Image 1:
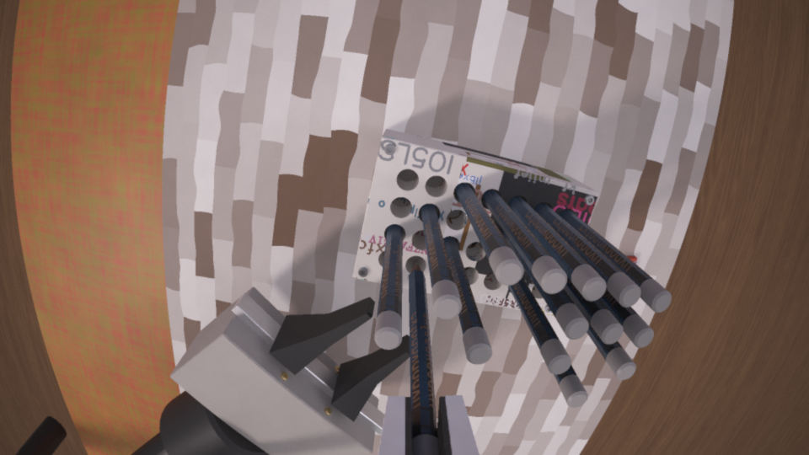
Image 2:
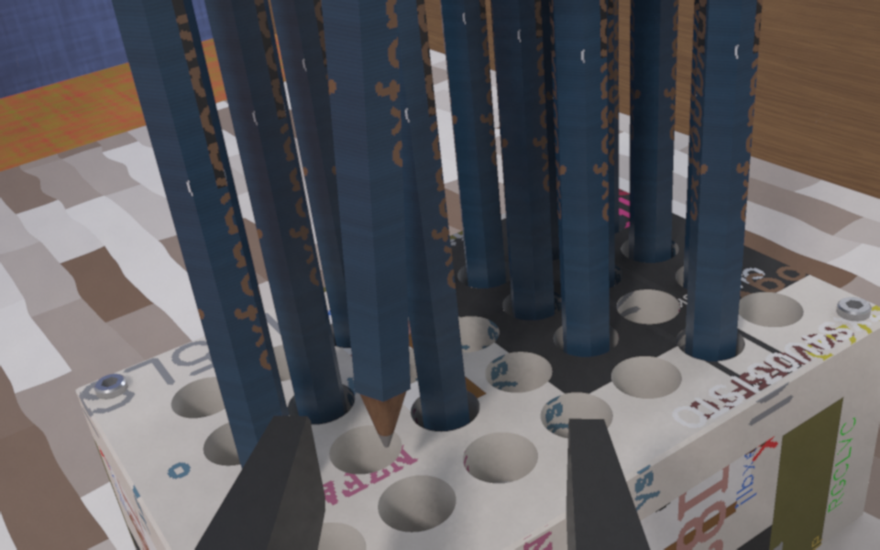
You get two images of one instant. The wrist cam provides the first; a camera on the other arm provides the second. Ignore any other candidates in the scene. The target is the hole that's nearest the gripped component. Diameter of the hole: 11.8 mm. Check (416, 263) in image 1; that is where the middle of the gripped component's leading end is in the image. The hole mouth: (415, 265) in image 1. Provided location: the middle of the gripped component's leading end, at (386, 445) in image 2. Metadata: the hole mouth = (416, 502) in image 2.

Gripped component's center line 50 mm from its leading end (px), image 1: (419, 322)
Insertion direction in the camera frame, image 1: [0.00, -0.32, 0.95]
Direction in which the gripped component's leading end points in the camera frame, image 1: [0.00, -0.43, 0.90]
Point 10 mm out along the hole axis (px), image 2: (409, 452)
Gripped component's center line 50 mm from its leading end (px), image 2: (368, 143)
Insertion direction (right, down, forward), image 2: [0.10, 0.85, 0.52]
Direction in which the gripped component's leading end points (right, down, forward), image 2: [0.01, 0.81, 0.59]
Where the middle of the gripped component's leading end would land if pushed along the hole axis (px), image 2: (393, 489)
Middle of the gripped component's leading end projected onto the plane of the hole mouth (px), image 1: (415, 257)

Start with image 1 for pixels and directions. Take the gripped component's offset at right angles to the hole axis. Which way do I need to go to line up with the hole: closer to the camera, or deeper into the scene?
Deeper into the scene.

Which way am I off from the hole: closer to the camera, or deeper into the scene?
Closer to the camera.

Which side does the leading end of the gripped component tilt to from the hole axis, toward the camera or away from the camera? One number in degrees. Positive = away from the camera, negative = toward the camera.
-7.0
